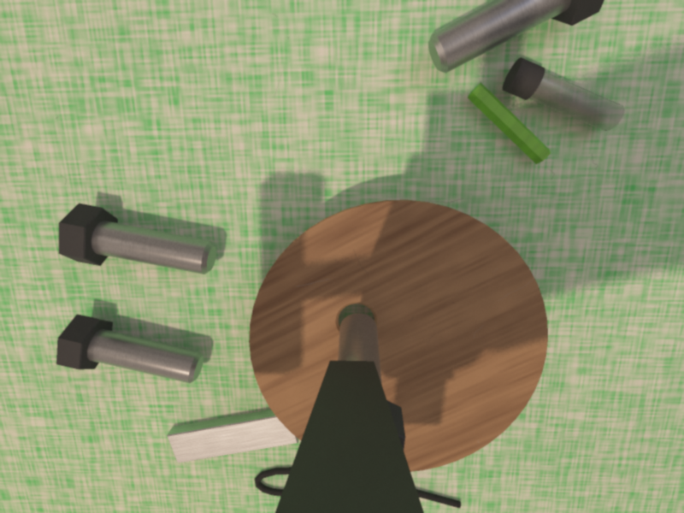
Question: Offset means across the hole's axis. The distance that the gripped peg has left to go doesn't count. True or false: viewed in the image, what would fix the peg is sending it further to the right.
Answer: False
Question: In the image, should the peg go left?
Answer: Yes
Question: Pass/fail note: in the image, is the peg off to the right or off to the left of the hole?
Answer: Off to the right
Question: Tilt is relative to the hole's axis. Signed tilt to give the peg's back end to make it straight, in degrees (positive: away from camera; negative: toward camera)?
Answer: -9.7°
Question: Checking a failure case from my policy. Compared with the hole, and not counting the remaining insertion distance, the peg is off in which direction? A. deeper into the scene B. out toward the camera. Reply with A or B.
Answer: A
